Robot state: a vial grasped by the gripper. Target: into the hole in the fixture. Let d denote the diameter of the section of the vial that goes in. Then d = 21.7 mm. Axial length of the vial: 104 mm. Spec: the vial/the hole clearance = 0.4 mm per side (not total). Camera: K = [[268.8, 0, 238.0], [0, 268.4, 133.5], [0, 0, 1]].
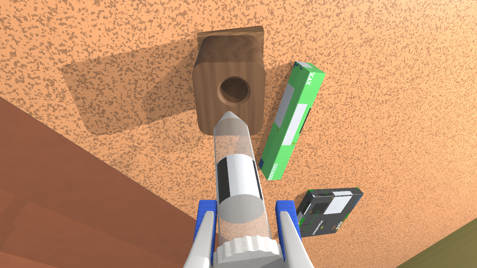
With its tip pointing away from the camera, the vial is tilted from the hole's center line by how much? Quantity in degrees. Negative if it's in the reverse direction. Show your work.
If it were straight, the vial would be seen about 33° from end-on
It's seen about 34° from end-on
Its back end leans 34 - 33 = 1° further from the camera, so its tip points nearer to the camera
Final answer: -1

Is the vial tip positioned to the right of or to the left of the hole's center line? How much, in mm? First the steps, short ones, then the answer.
Tip at (228, 114), hole at (233, 91)
Gap along the axis ≈ 35.1 mm
Pushed straight in, it lands at (230, 89)
Its miss has a component of 3.6 px to the left
Scale that way ≈ 1.28 px/mm
Offset = 3.6 / 1.28 = 2.8 mm
Final answer: Left, 2.8 mm

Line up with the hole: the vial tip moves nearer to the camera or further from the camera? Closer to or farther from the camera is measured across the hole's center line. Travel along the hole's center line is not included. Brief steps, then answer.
Tip at (228, 114), hole at (233, 91)
Gap along the axis ≈ 35.1 mm
Pushed straight in, it lands at (230, 89)
Its miss has a component of 1.8 px nearer to the camera
Scale that way ≈ 1.14 px/mm
Offset = 1.8 / 1.14 = 1.6 mm
Final answer: Further

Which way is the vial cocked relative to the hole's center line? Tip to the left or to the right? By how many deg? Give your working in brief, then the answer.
Tip at (228, 114)
50 mm back along its center line: (235, 167)
If it were straight, that would be at (225, 166)
The difference has a component of 10.2 px to the right
At about 1.89 px/mm, that's 10.2 / 1.89 = 5.4 mm
Its back end leans asin(5.4 / 50) = 6° that way, so its tip points to the left
Final answer: Left, 6°

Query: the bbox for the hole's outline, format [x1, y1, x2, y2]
[219, 78, 248, 104]

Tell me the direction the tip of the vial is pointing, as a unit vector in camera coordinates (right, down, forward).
[-0.10, -0.62, 0.78]

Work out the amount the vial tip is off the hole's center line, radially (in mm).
3.2 mm
